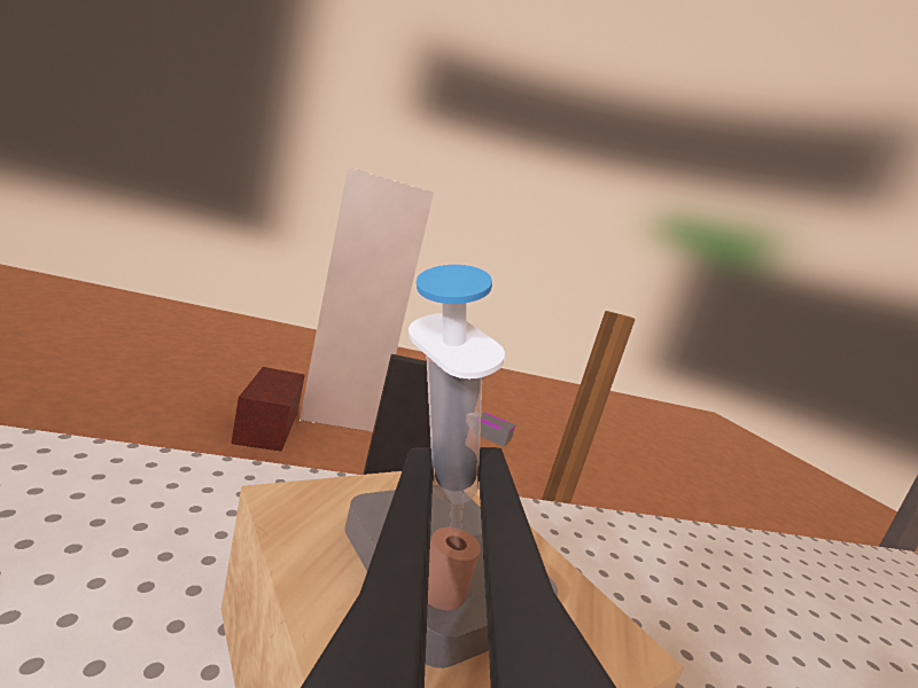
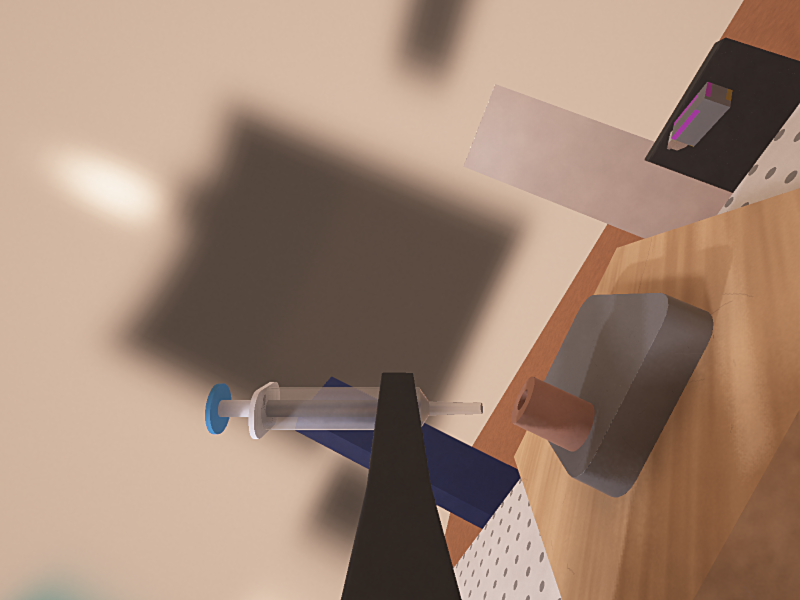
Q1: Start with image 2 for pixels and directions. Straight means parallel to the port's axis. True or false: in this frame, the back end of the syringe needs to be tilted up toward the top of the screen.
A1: True
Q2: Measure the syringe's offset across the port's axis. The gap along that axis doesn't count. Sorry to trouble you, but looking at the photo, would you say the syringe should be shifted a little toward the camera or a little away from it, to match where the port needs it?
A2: away
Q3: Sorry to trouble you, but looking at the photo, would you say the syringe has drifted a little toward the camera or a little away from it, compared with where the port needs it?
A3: toward
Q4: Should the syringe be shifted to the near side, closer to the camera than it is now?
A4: No
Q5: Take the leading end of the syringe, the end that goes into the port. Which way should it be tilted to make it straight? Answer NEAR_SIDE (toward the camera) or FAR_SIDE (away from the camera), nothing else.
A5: NEAR_SIDE
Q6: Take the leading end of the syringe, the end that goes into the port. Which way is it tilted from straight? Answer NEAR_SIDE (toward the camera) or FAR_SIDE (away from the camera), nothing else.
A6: FAR_SIDE
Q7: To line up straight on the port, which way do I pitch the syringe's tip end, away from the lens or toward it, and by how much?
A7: Toward the lens, 6°
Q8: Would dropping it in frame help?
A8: No
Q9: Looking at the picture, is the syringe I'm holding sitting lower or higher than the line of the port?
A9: lower
